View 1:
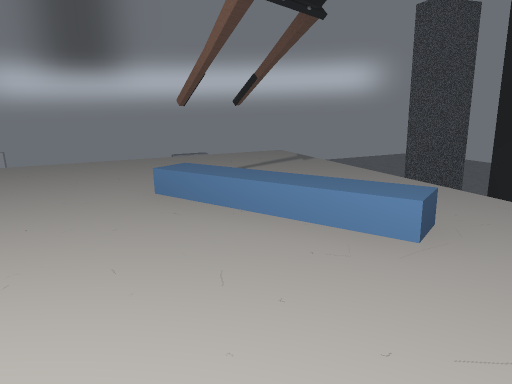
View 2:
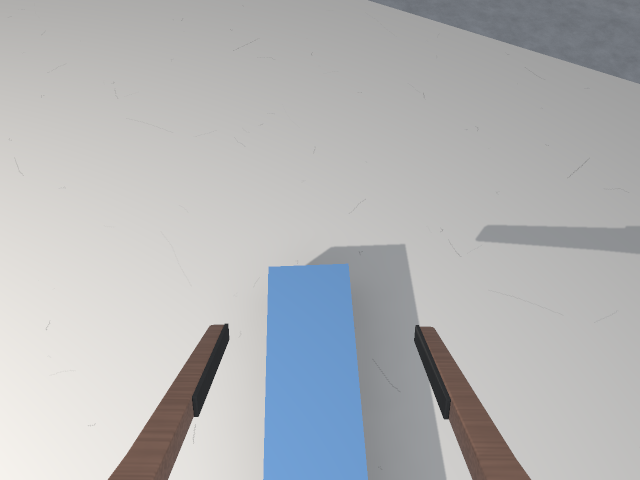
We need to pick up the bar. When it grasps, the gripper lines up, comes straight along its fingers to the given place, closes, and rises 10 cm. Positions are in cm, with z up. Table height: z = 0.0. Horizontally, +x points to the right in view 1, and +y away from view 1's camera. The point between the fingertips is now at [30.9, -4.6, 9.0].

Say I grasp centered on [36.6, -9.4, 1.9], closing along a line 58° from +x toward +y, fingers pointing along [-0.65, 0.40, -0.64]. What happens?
It's held firmly, and lifts cleanly.
